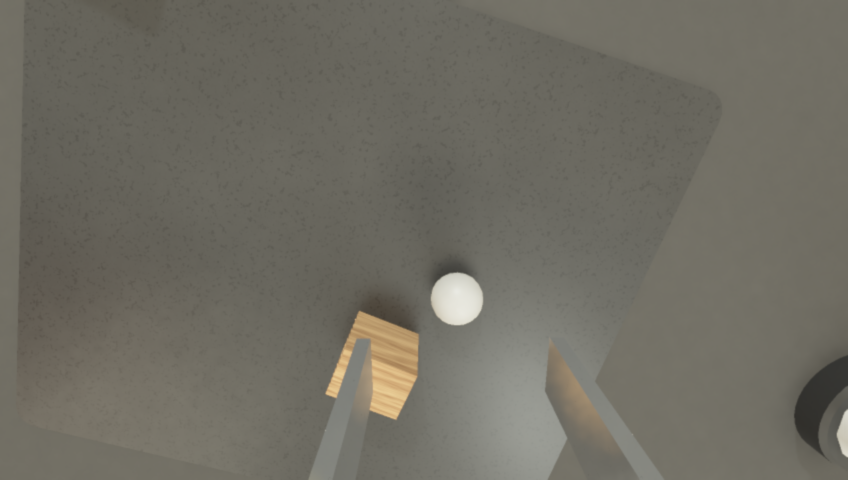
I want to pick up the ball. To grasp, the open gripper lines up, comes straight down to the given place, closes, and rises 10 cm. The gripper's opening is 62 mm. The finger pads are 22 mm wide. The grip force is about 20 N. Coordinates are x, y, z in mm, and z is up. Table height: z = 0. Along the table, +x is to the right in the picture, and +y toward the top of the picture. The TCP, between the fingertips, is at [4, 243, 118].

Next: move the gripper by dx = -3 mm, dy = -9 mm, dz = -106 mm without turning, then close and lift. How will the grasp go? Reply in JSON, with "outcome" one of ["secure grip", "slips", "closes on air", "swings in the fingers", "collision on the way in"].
{"outcome": "secure grip"}

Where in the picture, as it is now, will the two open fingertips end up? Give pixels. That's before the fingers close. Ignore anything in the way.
[389, 280] and [487, 279]

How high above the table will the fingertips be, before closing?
13 mm

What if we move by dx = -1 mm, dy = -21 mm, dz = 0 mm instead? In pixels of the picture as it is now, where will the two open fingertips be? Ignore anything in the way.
[372, 413] and [539, 413]

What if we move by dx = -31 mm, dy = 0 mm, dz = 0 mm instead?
[286, 363] and [459, 362]
